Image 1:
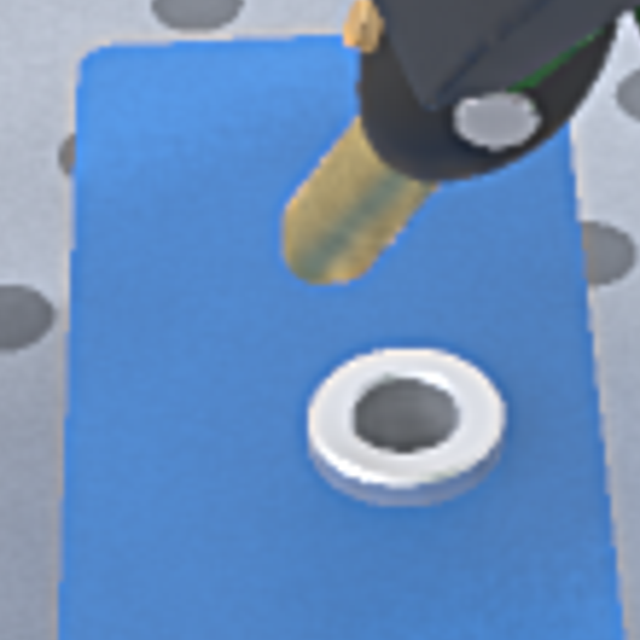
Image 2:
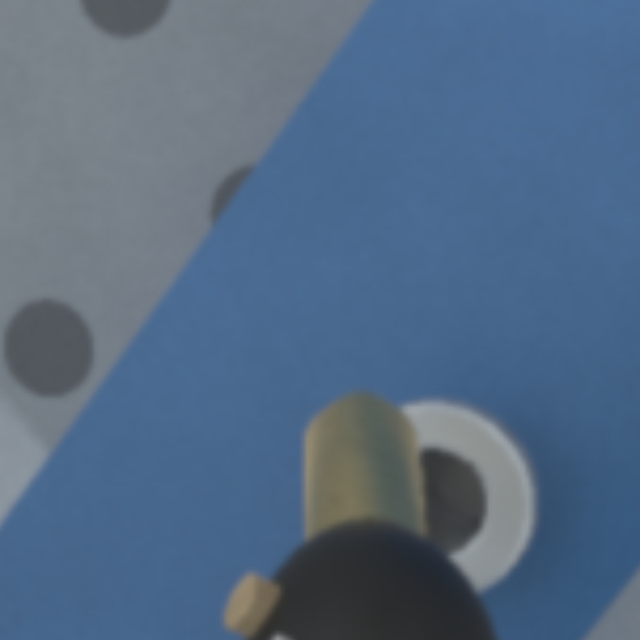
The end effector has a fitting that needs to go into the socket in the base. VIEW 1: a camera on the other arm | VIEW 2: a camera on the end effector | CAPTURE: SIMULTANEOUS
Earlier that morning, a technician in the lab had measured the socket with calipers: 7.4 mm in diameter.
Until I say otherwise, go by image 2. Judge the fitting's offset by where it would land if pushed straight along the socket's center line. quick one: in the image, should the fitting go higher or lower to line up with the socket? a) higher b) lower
b
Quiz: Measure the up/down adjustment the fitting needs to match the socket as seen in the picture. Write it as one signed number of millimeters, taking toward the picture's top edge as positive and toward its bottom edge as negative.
-7.1 mm
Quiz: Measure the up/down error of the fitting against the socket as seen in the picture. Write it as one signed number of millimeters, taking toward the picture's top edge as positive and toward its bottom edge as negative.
+7.1 mm
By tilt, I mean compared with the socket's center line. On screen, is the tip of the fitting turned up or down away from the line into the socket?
up
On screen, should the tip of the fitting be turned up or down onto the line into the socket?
down
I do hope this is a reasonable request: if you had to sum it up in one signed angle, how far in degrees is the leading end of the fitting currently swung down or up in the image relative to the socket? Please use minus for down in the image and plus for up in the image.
+26°
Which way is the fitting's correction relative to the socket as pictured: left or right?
Right
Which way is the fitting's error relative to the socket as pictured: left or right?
Left
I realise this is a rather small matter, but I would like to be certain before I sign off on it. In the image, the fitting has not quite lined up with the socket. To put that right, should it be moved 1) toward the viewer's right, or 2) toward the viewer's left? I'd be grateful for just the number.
1
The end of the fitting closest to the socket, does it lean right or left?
It leans left.
